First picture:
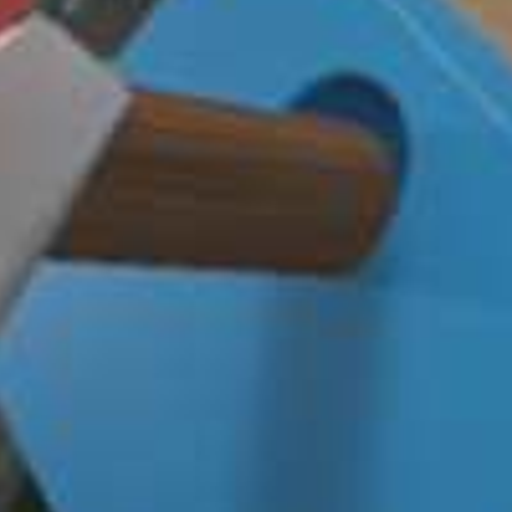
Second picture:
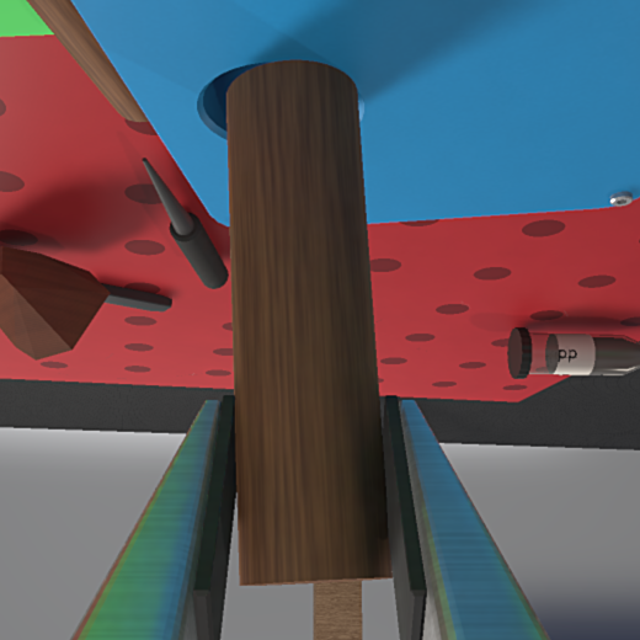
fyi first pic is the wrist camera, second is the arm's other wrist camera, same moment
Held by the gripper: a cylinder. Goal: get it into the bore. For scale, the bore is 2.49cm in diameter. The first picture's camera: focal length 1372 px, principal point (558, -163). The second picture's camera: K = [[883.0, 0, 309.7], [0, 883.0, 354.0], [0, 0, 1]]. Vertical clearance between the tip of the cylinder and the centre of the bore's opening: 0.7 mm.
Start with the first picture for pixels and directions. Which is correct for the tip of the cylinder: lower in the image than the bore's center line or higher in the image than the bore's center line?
lower

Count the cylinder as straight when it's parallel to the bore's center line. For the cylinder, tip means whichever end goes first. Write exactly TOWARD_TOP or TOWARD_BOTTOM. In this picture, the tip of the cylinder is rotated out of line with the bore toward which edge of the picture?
TOWARD_TOP

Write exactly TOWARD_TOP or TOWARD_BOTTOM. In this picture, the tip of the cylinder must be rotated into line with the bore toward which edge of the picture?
TOWARD_BOTTOM

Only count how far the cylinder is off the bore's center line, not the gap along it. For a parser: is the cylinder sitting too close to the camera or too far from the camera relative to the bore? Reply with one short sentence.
It is too close to the camera.

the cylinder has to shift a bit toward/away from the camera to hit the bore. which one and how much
away, 2.3 mm

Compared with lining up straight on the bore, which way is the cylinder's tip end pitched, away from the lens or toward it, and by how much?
Toward the lens, 2°
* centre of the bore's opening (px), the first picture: (332, 165)
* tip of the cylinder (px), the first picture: (334, 199)
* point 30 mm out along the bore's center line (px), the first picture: (176, 131)
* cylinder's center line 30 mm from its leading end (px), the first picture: (167, 178)
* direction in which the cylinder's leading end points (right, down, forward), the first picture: [0.53, 0.29, 0.80]
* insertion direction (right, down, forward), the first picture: [0.50, 0.33, 0.80]
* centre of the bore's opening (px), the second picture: (280, 110)
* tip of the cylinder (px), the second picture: (292, 98)
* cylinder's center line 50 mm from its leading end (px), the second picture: (307, 415)
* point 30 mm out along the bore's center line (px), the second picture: (279, 287)
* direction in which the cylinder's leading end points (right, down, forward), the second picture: [-0.05, -0.96, 0.27]
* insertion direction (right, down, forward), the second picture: [0.00, -0.96, 0.27]
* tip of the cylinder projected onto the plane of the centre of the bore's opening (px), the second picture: (292, 94)
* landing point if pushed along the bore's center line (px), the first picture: (337, 200)
